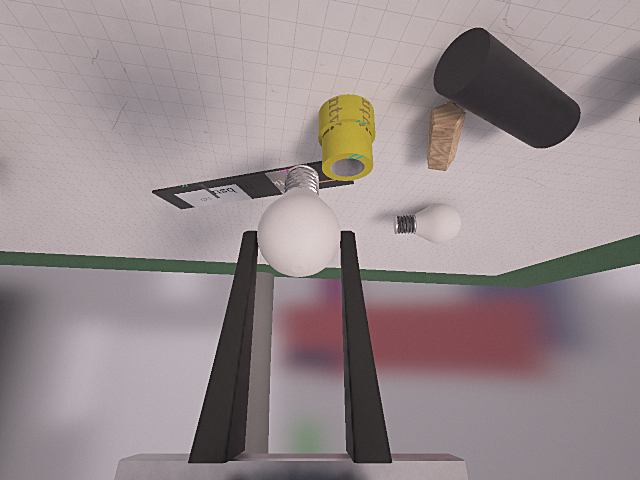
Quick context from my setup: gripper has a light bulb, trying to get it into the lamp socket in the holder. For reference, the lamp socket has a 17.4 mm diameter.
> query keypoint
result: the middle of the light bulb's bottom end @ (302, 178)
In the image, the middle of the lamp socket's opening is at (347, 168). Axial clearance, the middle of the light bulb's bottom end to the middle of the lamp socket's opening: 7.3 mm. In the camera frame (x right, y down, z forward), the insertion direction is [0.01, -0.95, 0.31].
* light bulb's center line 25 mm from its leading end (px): (300, 213)
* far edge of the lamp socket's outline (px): (346, 176)
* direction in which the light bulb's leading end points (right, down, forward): [0.01, -0.77, 0.63]
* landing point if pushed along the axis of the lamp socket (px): (302, 165)

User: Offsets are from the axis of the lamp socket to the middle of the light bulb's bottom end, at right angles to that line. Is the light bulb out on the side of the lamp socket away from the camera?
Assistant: No

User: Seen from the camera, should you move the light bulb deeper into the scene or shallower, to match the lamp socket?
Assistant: Deeper

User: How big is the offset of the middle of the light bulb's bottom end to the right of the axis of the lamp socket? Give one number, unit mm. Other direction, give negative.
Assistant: -22.9

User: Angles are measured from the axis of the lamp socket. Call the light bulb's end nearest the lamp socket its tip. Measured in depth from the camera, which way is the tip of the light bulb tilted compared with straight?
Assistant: Away from the camera

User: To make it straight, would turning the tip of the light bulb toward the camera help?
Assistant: Yes

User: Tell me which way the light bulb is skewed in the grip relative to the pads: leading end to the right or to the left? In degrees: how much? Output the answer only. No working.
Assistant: 0°

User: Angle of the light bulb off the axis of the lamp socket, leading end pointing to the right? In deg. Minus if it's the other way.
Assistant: -1
